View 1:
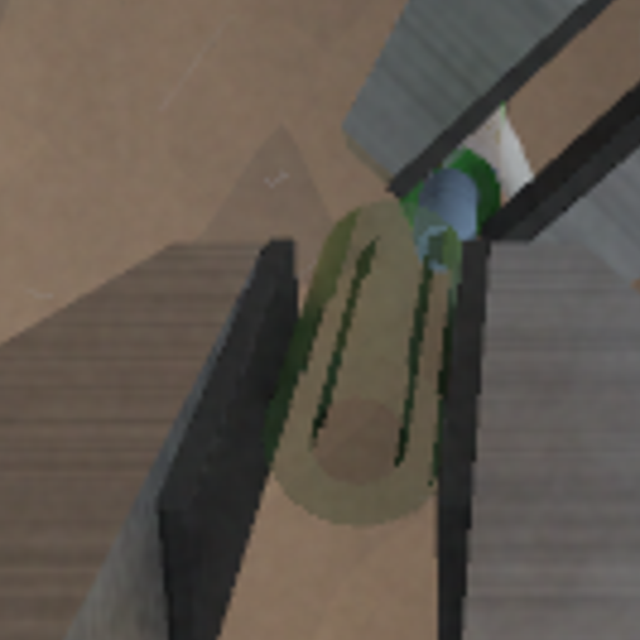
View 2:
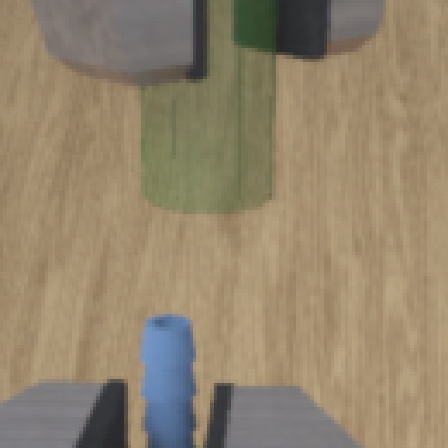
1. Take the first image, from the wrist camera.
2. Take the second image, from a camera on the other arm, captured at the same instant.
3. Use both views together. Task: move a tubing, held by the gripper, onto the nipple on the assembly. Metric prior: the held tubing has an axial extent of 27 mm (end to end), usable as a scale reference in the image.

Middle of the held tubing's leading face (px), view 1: x=394, y=270
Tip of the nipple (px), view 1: x=441, y=249
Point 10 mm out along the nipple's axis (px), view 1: x=435, y=295
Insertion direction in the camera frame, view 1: [-0.01, -0.37, 0.93]
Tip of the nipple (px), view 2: x=167, y=322
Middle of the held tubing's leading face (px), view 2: x=208, y=196
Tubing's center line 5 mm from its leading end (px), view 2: x=207, y=133
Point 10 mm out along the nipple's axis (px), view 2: x=165, y=205
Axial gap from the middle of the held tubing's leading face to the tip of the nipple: 10.6 mm
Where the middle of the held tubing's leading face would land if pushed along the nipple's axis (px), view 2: x=209, y=321
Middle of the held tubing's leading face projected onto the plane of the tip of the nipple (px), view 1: x=404, y=222
